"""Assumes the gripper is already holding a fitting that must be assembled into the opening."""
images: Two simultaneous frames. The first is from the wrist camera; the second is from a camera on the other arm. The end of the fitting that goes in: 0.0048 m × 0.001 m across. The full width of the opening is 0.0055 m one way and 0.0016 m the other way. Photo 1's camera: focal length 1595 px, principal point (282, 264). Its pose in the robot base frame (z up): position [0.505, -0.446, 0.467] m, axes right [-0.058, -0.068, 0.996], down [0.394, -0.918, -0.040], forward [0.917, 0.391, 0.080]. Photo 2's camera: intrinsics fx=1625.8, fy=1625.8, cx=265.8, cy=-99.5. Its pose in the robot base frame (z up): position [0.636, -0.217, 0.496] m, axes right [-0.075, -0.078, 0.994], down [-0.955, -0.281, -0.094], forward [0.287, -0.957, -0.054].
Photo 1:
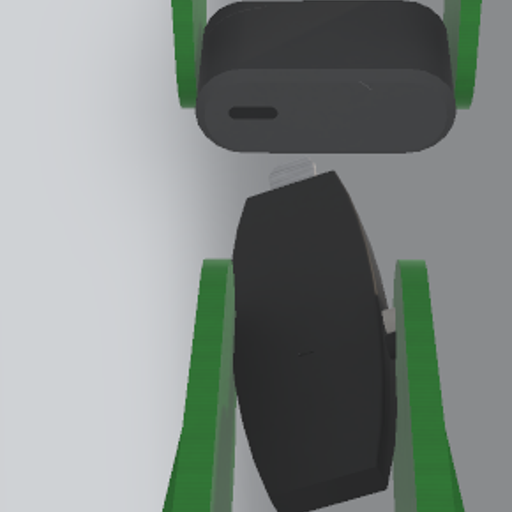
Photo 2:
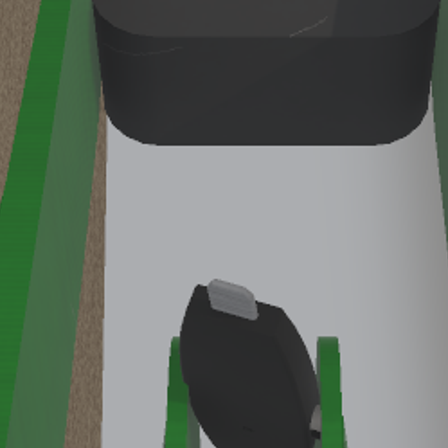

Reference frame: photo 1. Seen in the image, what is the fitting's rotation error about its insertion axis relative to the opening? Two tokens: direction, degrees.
anticlockwise 19
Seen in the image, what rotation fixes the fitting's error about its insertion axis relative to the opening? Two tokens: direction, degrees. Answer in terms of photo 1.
clockwise 19
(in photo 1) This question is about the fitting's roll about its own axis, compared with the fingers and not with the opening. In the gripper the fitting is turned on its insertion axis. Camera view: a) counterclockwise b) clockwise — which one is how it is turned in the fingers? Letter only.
a
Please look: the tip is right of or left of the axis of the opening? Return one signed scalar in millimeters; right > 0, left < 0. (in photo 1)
4.2
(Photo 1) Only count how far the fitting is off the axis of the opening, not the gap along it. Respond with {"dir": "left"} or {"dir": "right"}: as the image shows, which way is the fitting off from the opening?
{"dir": "right"}
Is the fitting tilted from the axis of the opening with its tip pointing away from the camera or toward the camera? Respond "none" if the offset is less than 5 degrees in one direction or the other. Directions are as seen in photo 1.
none
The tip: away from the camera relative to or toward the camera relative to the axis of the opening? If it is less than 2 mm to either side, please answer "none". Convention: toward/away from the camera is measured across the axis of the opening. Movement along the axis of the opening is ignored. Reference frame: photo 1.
toward
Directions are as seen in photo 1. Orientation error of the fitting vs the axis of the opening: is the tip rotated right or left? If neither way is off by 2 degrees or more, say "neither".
left
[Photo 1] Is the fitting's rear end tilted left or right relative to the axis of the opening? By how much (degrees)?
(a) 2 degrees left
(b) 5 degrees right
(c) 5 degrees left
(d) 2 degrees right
b
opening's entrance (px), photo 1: (253, 113)
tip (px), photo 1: (291, 163)
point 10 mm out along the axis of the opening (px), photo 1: (250, 165)
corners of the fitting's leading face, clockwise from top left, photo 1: (273, 166), (306, 155), (309, 160), (275, 171)
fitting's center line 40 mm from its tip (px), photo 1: (326, 476)
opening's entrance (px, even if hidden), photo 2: (176, 106)
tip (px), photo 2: (229, 286)
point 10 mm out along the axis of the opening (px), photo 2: (180, 171)
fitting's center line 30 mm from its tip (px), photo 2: (257, 415)
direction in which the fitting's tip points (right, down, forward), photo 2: [-0.08, -0.65, -0.76]
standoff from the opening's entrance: 19.1 mm
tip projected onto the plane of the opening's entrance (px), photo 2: (225, 169)
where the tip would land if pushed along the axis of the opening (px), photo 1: (293, 60)
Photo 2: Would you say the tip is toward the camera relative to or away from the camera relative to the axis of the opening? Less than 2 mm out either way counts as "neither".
toward
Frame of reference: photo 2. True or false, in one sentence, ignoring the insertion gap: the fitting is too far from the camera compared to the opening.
False, it is not too far from the camera.
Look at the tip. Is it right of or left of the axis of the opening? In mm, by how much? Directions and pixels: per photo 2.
right, 4.1 mm
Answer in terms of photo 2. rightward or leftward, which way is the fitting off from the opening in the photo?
rightward
